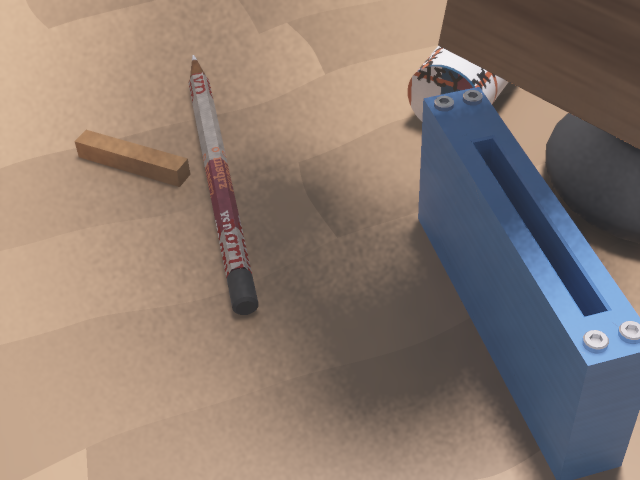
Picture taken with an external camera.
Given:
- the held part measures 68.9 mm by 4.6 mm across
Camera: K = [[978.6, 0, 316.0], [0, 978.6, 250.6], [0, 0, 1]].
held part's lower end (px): x=538, y=93
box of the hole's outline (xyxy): [473, 136, 608, 314]
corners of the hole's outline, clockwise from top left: x=473, y=140, x=492, y=136, x=608, y=308, x=584, y=314
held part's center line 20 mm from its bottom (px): x=558, y=23
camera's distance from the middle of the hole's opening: 26.8 cm
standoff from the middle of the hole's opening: 22 mm
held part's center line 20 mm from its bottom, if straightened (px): x=548, y=28
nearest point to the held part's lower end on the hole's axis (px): x=544, y=153
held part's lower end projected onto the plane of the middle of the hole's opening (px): x=529, y=156

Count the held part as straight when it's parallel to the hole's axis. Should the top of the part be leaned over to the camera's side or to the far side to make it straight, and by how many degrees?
To the camera's side, 11.2 degrees.

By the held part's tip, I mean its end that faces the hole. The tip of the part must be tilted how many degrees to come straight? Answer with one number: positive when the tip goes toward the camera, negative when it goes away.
-11.2°

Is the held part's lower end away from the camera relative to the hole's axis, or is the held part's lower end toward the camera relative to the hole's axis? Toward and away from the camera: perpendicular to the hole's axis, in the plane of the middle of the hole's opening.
away

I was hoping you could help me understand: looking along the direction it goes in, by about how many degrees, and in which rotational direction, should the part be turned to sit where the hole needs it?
26.7° clockwise

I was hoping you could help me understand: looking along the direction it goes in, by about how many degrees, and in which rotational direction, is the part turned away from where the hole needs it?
26.7° counterclockwise

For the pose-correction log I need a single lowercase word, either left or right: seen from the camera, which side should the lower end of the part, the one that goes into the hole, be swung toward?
right
